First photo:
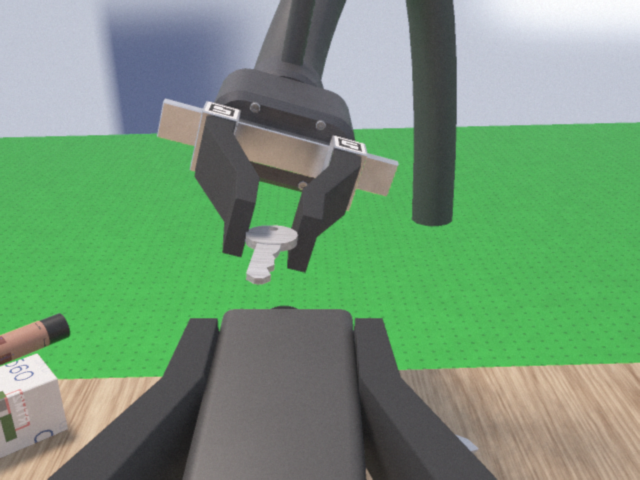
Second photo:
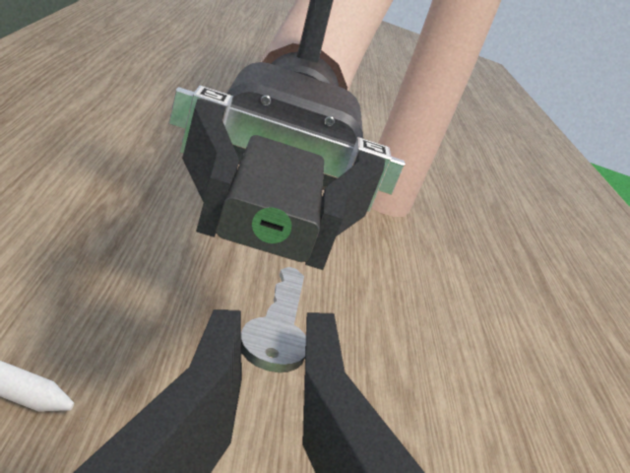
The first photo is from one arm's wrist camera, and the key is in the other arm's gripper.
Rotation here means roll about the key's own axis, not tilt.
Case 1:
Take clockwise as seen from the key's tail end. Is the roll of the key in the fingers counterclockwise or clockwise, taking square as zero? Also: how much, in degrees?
clockwise, 13°

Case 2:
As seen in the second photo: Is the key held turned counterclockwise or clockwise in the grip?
clockwise

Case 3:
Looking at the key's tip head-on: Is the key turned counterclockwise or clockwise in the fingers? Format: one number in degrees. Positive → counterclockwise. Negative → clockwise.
+13

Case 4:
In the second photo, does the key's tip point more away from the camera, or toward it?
away
